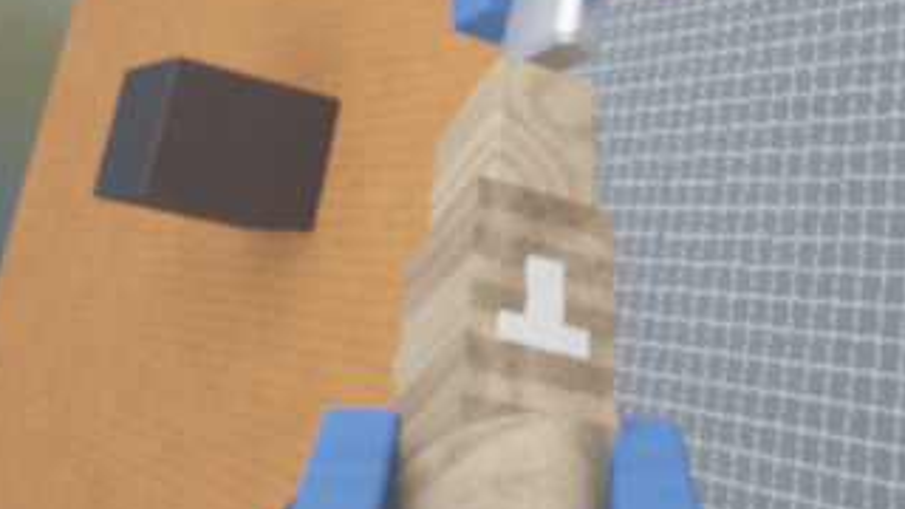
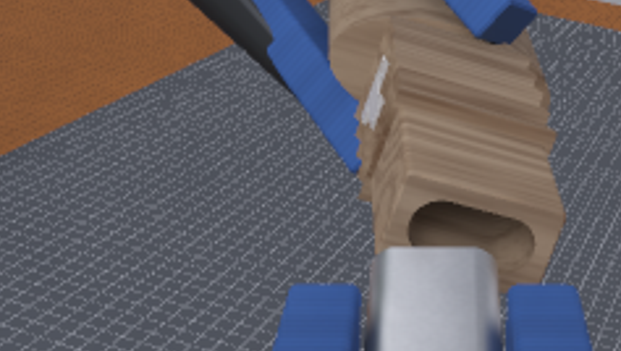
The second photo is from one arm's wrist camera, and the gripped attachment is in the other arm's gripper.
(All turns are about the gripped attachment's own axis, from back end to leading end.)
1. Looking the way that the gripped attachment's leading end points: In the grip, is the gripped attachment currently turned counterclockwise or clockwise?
clockwise
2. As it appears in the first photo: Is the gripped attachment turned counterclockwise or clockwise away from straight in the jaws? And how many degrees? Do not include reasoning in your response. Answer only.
clockwise, 22.3°
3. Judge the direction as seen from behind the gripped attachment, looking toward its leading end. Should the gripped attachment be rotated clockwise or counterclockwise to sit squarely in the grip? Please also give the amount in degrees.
counterclockwise, 22.3°
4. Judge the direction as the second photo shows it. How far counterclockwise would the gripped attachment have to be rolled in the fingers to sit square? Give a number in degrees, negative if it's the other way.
-22.3
